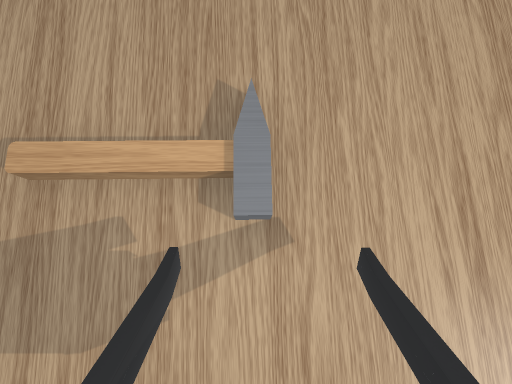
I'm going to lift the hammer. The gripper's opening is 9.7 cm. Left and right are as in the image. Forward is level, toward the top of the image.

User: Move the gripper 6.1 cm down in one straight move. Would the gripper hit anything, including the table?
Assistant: Yes.

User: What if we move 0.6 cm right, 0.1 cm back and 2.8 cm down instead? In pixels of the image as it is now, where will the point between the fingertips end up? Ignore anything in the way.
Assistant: [276, 260]
